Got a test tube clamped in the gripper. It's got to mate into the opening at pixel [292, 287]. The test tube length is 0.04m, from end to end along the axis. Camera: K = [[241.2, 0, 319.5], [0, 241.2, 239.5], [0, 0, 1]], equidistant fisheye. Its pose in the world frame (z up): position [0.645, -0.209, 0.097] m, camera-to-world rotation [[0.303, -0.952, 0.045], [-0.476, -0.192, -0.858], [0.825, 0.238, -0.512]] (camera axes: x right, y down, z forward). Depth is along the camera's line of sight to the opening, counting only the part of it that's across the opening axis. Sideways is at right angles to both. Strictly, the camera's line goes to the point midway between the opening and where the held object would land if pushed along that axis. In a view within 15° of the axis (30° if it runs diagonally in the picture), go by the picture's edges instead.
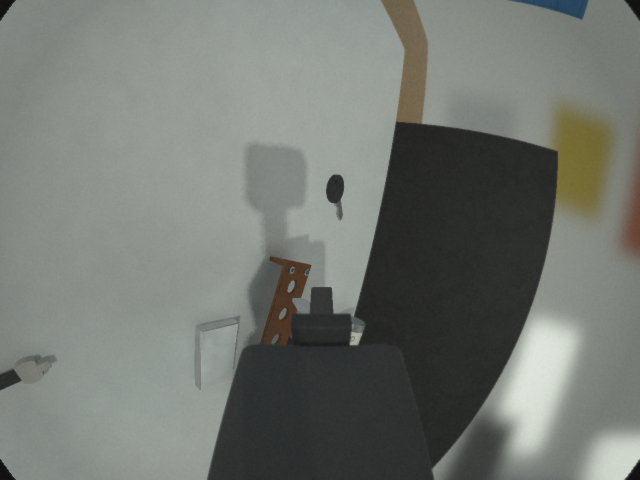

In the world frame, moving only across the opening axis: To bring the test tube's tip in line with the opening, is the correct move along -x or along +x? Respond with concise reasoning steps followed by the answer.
Move toward the bottom of the picture ≈ -6.9 mm, along [-0.97, 0.23, 0.00]
Move to the far side ≈ 6.6 mm, along [-0.23, -0.97, 0.00]
x: -6.9 × -0.97 + 6.6 × -0.23 = 5.2 mm
So: +x
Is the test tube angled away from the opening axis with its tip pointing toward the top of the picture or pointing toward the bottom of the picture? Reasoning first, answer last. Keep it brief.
Tip at (293, 299)
10 mm back along its center line: (304, 306)
If it were straight, that would be at (306, 305)
The difference has a component of 1.5 px toward the bottom of the picture
At about 1.66 px/mm, that's 1.5 / 1.66 = 0.9 mm
Its back end leans asin(0.9 / 10) = 5° that way, so its tip points toward the top of the picture
So: Up
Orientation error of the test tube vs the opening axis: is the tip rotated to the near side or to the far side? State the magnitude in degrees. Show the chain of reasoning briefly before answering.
If it were straight, the test tube would be seen about 58° from end-on
It's seen about 54° from end-on
Its back end leans 58 - 54 = 4° to the near side, so its tip points to the far side
So: 4 degrees to the far side
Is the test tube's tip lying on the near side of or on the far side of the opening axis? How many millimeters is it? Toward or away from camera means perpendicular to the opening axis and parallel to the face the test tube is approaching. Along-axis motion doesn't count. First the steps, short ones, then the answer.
Tip at (293, 299), opening at (292, 287)
Gap along the axis ≈ 8.2 mm
Pushed straight in, it lands at (283, 294)
Its miss has a component of 5.6 px to the near side
Scale that way ≈ 0.86 px/mm
Offset = 5.6 / 0.86 = 6.5 mm
So: 6.5 mm to the near side
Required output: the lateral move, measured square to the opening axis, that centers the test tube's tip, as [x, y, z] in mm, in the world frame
[5.2, -8.0, 0.0]
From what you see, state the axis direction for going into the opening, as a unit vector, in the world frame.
[0.00, 0.00, -1.00]
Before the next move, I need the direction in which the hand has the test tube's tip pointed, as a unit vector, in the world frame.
[0.07, -0.10, -0.99]
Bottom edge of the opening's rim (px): (289, 293)
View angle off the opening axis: 57 degrees
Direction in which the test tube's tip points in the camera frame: [-0.75, -0.28, 0.60]
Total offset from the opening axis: 9.5 mm
